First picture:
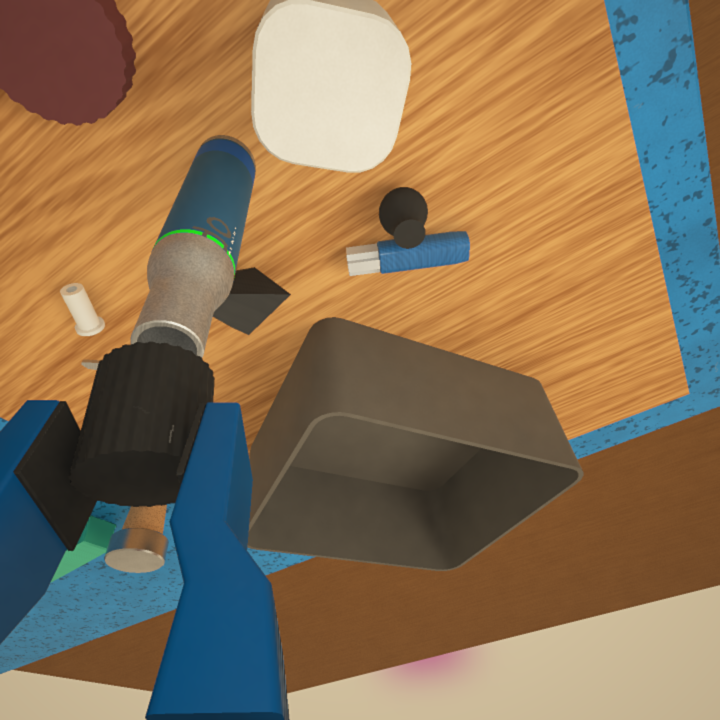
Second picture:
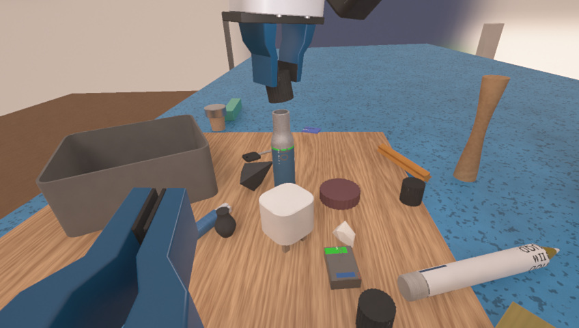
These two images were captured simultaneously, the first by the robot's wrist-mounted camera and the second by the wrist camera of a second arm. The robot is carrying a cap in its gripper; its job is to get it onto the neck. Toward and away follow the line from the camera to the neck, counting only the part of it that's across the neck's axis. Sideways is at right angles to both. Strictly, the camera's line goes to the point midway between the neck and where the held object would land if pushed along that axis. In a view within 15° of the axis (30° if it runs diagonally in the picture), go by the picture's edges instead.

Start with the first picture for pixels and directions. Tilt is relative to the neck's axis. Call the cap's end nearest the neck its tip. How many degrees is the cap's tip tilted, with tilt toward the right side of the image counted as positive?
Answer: -7°

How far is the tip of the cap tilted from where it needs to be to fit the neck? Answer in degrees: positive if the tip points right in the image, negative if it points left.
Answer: -7°

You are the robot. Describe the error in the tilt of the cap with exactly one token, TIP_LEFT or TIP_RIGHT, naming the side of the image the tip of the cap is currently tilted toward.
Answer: TIP_LEFT

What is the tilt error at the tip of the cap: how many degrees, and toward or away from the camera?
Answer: 4° toward the camera

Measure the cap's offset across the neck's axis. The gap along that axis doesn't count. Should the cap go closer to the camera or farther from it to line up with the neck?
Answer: Farther

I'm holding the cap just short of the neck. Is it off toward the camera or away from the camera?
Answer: It's off toward the camera.

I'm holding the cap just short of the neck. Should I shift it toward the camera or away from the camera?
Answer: I should shift it away from the camera.
